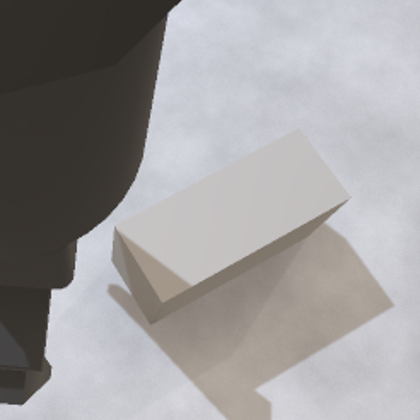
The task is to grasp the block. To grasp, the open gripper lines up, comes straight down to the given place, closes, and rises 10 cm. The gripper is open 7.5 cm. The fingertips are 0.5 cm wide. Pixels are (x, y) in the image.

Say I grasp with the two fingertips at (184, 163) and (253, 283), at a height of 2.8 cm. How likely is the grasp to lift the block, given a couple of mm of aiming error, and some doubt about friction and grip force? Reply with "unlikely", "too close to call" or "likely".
likely
